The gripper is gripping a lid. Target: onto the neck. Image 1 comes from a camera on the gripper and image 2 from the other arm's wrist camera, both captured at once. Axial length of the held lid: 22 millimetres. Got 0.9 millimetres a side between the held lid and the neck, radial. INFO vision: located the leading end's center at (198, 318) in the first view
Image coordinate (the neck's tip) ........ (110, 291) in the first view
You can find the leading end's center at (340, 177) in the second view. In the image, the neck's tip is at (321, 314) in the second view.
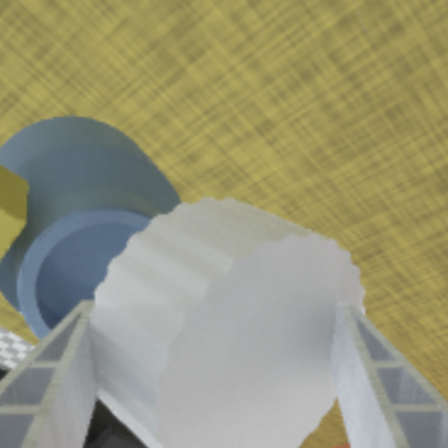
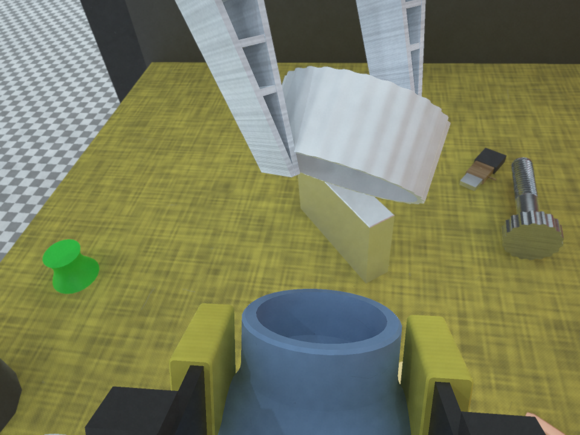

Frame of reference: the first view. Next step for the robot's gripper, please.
Tilt the lid's rear end 18 deg to the left and 7 deg nearer to the camera, pivoting on its leading end. Shift the lid 0.015 m to the left and 0.004 m further from the camera. Then slide it straight on.
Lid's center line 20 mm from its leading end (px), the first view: (264, 363)
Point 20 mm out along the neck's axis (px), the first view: (125, 329)
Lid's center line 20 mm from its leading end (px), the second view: (362, 111)
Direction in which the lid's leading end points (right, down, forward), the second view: [-0.32, 0.95, -0.01]
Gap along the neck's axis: 0.036 m
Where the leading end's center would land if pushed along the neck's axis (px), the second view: (333, 296)
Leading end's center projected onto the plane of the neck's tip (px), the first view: (156, 251)

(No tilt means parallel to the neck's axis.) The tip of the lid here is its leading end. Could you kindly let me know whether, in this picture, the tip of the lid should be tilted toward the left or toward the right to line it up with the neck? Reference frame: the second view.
The tip should be tilted toward the right.

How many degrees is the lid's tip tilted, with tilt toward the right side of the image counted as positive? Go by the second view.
-15°
